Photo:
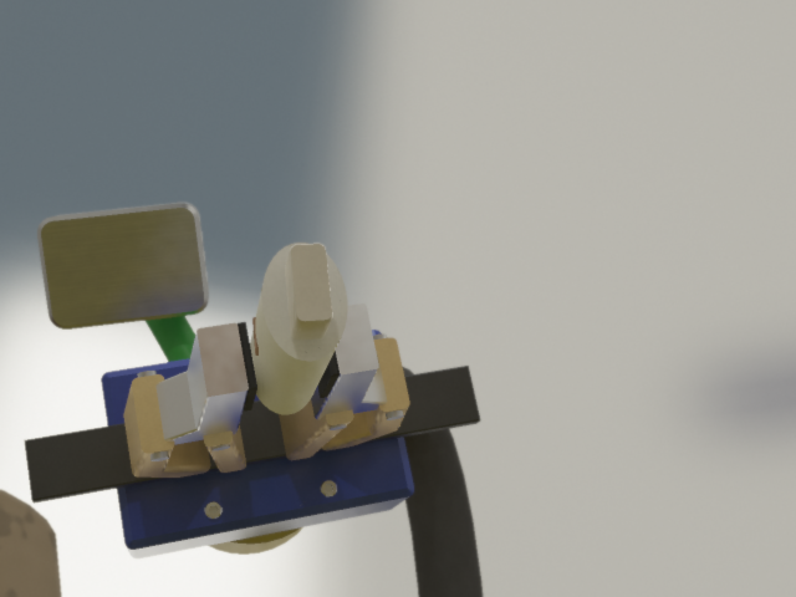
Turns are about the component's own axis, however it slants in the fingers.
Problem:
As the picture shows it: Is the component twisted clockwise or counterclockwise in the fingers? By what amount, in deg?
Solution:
clockwise, 5°

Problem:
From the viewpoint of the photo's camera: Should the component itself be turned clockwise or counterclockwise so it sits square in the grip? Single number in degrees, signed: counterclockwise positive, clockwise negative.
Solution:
5

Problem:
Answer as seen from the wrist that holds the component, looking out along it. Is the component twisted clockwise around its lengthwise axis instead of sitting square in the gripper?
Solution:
no

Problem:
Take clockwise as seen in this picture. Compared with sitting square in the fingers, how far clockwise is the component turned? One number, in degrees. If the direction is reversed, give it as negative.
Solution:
5
